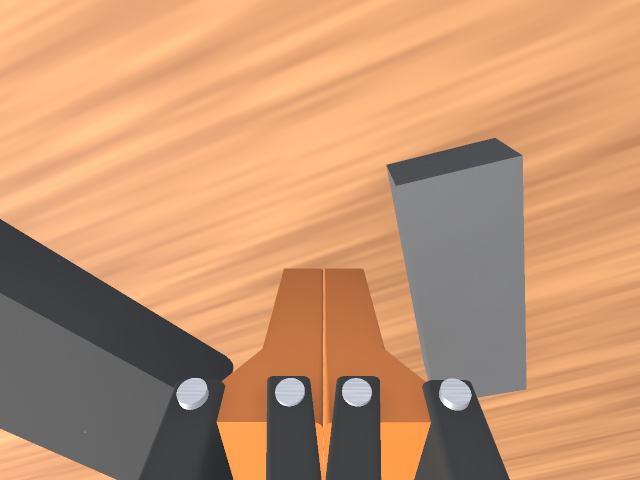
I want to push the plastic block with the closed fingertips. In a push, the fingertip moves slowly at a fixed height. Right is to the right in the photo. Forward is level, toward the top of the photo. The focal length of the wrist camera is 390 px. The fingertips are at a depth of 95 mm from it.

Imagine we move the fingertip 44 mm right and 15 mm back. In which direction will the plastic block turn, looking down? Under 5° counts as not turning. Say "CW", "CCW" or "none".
CCW
